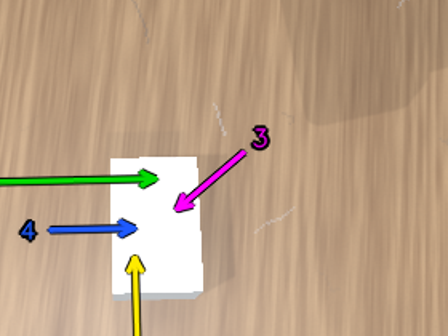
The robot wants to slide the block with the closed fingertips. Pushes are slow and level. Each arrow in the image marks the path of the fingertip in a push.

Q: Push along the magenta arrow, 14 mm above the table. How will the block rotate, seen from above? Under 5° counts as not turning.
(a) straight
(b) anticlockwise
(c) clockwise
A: b
